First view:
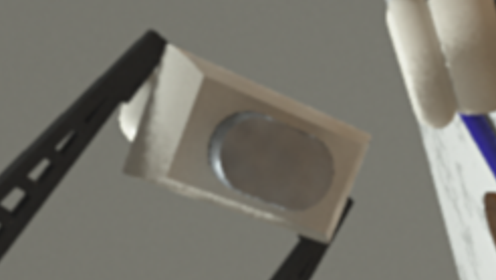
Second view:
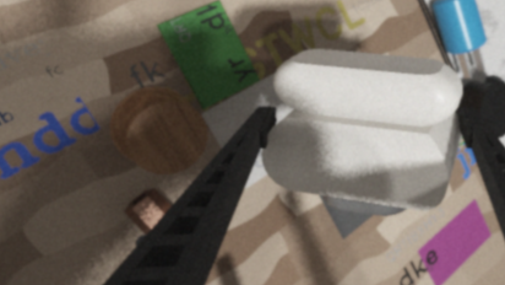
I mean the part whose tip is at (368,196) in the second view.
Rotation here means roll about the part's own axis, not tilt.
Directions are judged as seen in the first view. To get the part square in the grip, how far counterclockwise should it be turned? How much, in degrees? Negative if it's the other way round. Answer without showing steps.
-17

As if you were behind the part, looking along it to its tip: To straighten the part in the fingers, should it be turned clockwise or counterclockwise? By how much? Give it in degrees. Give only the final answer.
counterclockwise, 17°

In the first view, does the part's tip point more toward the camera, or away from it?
toward
